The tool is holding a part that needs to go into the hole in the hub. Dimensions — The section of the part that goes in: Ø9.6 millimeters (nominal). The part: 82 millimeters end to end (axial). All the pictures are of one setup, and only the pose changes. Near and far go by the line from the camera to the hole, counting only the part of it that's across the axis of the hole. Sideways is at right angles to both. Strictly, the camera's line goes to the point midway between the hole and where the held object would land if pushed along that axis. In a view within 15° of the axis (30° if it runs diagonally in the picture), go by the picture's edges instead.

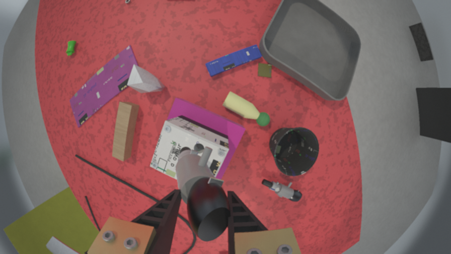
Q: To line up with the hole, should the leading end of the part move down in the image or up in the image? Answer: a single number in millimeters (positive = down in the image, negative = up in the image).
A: 3

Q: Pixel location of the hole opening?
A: (198, 148)

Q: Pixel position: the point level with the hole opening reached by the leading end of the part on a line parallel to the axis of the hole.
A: (190, 145)

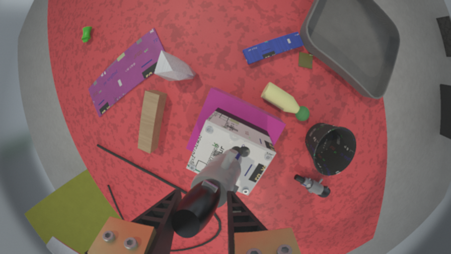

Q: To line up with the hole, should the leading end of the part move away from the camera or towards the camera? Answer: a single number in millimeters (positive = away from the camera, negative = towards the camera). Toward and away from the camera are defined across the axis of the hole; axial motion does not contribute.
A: 3

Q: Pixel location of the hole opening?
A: (244, 151)

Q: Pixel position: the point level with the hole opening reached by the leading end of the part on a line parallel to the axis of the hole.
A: (237, 148)

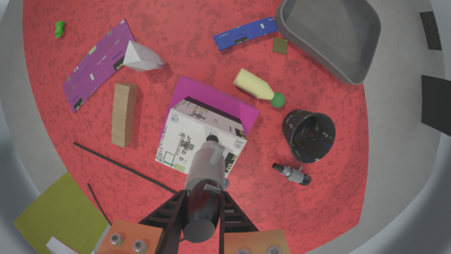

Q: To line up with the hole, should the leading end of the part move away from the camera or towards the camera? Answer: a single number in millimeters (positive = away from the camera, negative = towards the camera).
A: 0

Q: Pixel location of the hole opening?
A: (212, 140)

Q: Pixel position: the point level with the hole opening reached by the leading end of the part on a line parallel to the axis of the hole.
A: (212, 140)

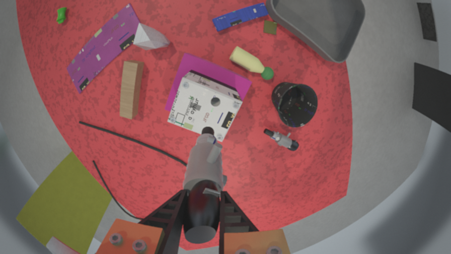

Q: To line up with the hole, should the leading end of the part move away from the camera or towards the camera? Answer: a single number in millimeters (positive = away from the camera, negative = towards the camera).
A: -10

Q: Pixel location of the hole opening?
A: (215, 101)

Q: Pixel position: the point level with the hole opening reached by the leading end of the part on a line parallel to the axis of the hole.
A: (209, 110)

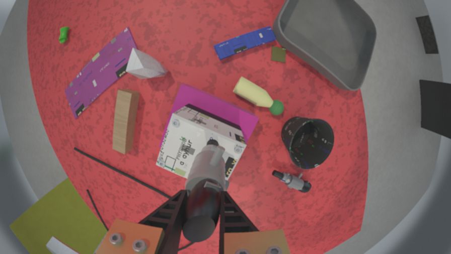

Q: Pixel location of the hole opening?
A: (212, 145)

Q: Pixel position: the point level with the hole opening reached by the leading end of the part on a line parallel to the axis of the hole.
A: (212, 145)

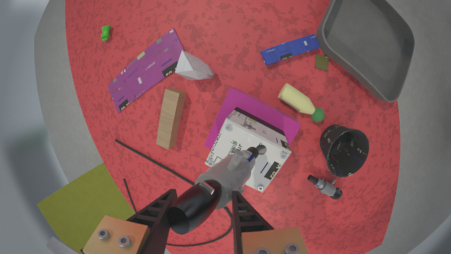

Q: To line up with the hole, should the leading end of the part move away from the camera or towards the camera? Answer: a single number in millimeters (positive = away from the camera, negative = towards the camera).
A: 5

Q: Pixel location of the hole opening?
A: (261, 149)

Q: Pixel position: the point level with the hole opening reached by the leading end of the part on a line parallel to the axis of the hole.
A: (254, 144)

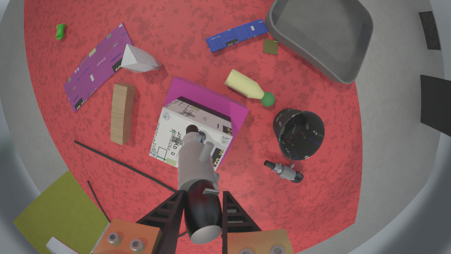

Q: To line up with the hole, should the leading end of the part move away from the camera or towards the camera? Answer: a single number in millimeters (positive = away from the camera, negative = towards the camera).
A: 8

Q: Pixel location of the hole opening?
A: (200, 136)

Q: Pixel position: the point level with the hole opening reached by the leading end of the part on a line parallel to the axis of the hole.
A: (194, 124)

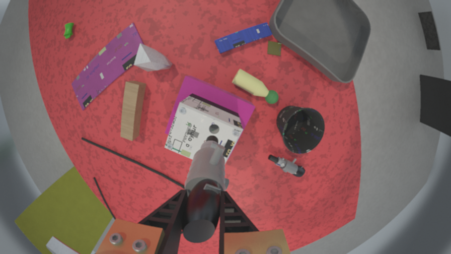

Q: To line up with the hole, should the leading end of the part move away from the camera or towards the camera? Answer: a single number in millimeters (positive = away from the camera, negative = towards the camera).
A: 0

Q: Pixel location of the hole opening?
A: (214, 129)

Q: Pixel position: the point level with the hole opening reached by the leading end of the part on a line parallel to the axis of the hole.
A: (214, 129)
